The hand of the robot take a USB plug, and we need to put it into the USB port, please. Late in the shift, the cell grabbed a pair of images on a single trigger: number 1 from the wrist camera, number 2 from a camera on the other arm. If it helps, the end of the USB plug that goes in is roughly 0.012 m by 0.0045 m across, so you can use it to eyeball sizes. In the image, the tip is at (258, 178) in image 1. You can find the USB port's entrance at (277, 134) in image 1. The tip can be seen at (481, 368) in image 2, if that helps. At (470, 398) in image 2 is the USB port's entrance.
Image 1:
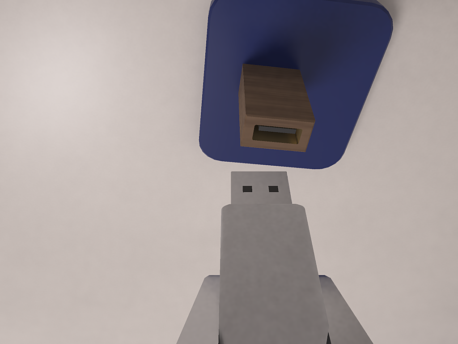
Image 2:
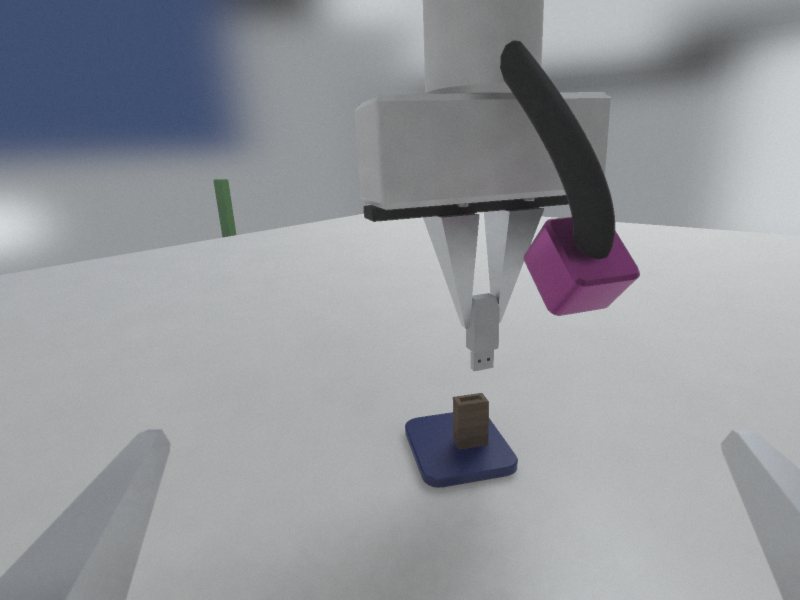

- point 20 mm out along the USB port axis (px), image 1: (285, 189)
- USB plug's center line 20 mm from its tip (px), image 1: (264, 254)
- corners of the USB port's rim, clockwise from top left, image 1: (254, 124), (302, 129), (298, 144), (251, 140)
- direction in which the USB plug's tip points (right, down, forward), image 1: [0.00, -0.66, 0.75]
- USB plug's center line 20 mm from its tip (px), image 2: (482, 334)
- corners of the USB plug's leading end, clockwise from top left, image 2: (470, 368), (489, 364), (493, 367), (473, 371)
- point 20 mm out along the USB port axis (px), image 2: (470, 365)
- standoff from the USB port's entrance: 18 mm
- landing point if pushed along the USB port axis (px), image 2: (481, 397)
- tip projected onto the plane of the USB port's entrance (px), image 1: (254, 129)

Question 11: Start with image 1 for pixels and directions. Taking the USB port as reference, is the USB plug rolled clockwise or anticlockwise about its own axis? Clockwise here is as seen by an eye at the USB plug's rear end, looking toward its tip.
anticlockwise

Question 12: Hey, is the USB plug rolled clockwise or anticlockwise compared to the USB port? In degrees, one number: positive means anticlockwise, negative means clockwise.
7

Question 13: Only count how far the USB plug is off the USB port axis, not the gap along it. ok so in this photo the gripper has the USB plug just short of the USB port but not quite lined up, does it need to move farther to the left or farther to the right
farther to the right

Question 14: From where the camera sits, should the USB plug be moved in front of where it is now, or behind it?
behind

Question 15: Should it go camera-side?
No.

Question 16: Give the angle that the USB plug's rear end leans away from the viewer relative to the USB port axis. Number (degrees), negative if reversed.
0
